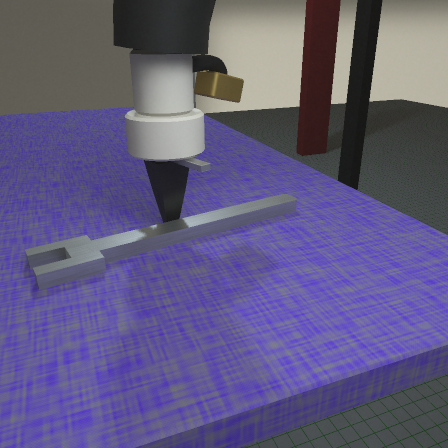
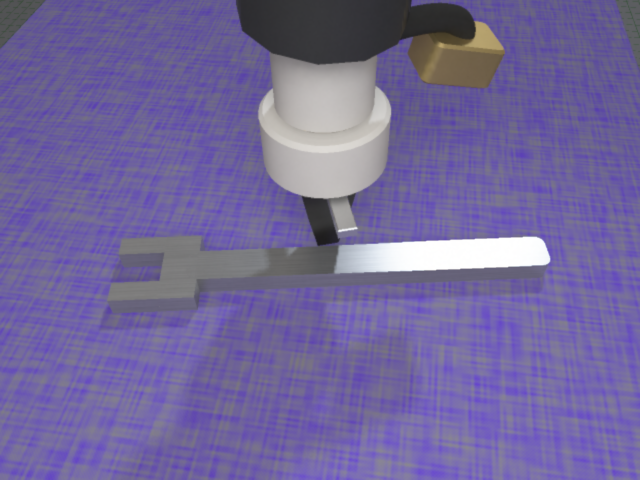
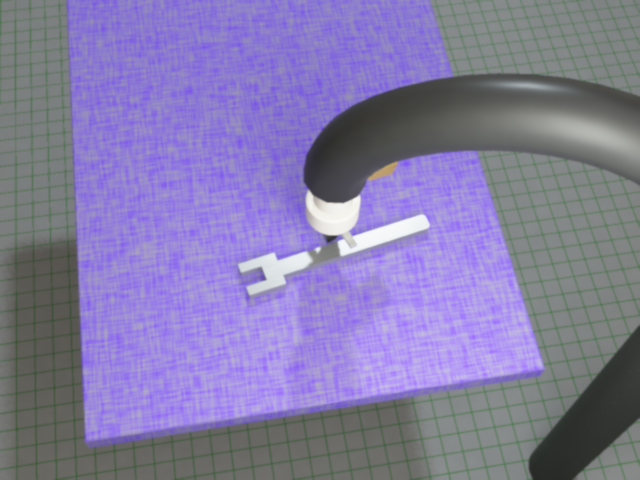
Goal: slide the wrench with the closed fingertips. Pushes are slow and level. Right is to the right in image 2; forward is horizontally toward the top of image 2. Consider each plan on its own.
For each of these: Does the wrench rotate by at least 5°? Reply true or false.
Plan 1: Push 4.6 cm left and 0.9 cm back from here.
false
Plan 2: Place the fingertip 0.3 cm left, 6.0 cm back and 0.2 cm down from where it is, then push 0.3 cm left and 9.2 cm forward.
true
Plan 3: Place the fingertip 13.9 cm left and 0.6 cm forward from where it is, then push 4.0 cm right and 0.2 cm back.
false
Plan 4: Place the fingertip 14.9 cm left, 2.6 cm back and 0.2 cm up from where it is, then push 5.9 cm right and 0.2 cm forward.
false
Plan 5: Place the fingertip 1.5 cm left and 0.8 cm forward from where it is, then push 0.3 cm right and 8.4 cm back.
true
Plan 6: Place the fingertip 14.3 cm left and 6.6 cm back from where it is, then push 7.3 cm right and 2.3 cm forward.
false
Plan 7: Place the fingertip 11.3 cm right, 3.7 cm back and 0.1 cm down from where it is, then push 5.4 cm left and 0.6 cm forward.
false
